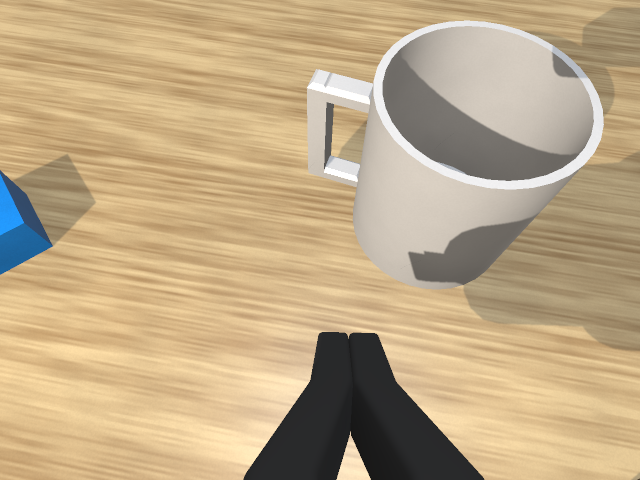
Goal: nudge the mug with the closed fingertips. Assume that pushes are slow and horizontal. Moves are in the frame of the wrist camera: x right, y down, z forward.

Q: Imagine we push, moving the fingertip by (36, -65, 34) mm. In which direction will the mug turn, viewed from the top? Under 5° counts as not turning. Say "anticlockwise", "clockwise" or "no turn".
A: no turn

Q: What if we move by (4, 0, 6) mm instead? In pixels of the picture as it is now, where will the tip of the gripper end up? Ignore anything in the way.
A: (358, 354)

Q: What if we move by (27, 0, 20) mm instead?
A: (416, 344)
